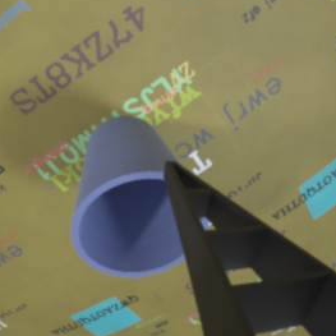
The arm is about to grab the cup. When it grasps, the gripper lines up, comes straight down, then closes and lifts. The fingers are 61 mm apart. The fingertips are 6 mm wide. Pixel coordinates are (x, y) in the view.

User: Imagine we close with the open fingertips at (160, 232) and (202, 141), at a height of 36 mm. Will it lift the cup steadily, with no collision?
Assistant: No
